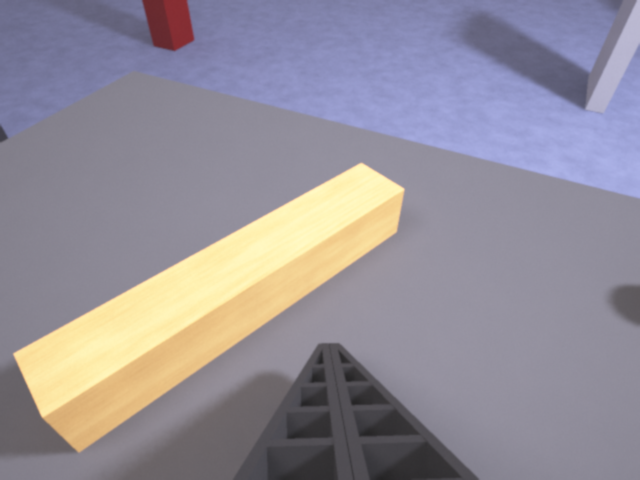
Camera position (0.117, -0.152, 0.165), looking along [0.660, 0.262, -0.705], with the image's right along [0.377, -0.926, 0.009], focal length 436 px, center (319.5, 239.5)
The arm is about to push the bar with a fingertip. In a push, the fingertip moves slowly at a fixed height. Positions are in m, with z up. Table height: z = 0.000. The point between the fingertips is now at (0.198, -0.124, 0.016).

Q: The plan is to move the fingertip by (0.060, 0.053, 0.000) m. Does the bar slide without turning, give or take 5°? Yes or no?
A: No

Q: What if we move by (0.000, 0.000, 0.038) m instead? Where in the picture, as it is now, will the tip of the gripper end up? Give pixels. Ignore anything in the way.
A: (331, 296)

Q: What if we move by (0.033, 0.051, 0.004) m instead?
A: (250, 255)
